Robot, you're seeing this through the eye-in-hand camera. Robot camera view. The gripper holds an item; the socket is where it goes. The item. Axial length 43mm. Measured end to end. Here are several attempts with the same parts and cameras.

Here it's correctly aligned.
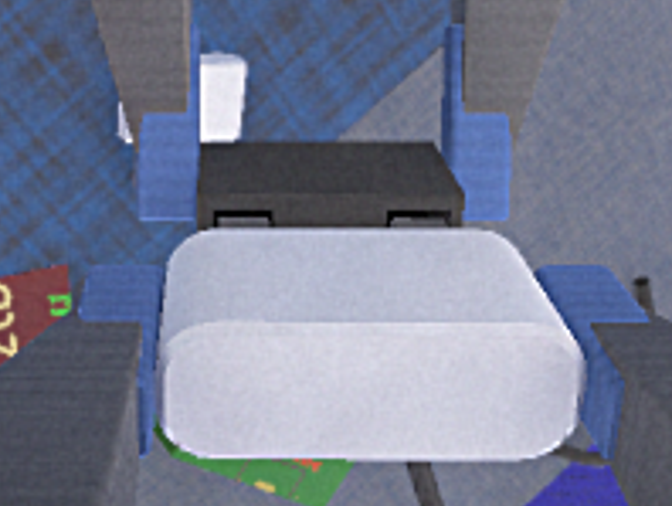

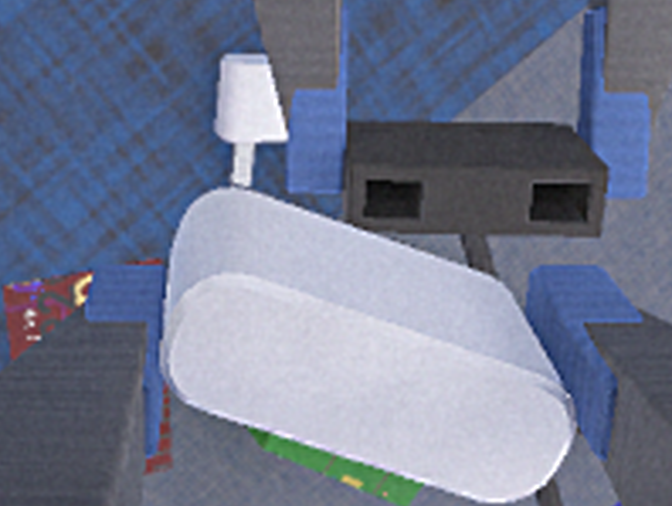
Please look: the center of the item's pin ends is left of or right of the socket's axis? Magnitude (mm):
19.0 mm left
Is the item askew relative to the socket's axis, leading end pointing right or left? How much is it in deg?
2 degrees left
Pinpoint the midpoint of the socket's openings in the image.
[476, 202]
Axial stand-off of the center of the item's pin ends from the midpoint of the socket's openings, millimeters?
8.9 mm

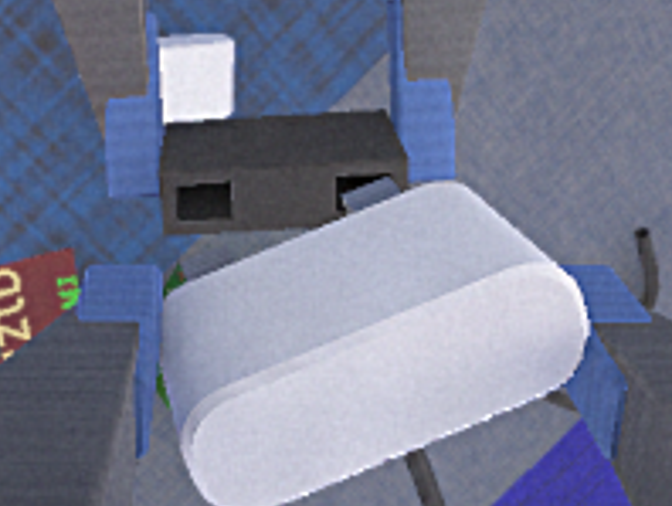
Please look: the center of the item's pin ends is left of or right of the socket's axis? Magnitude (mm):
0.1 mm left
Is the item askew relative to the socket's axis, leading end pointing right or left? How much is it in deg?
10 degrees left
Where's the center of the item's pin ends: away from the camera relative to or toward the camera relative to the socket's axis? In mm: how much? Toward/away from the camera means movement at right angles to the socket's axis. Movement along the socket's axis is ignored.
0.1 mm away
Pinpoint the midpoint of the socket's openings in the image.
[284, 198]
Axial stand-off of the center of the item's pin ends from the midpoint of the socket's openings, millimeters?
11.7 mm

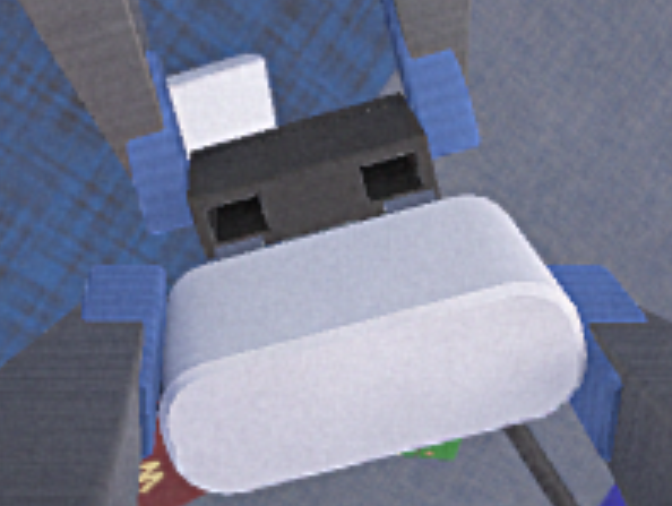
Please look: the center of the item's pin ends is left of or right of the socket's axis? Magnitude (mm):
0.5 mm right
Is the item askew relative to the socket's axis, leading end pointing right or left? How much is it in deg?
1 degree left
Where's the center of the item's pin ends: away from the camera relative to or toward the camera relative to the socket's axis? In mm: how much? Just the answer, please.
0.1 mm toward
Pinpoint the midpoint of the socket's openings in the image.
[313, 199]
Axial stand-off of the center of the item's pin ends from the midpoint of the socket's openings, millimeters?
13.1 mm
